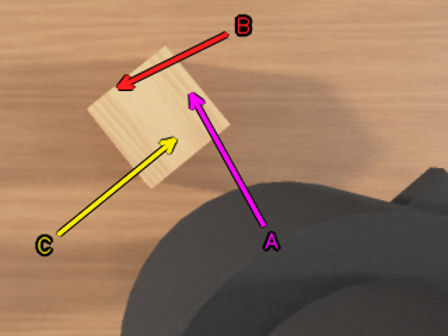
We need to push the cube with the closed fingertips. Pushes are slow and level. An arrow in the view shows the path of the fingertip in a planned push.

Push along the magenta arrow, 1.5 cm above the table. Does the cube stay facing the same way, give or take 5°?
No
